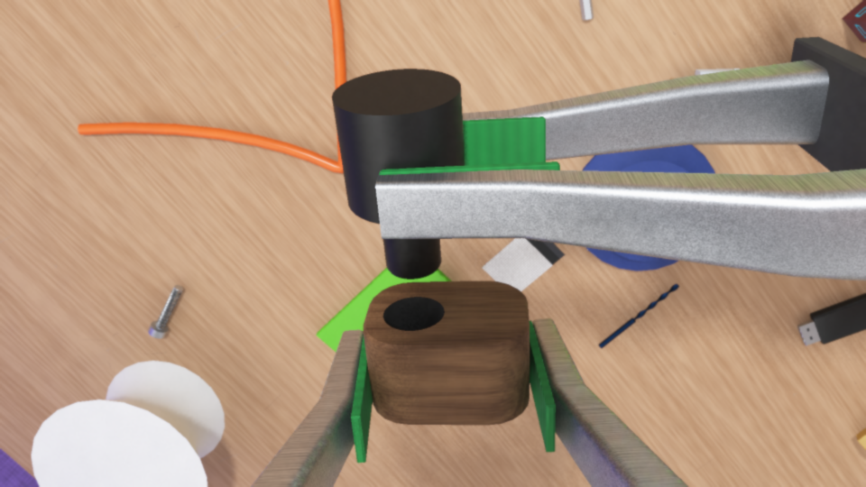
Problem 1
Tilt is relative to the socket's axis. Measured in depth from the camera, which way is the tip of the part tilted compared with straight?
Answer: Away from the camera

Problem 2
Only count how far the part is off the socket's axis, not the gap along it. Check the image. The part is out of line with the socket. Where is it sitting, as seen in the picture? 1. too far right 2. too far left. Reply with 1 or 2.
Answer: 1

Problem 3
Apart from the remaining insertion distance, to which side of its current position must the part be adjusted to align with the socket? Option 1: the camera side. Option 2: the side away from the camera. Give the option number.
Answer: 1
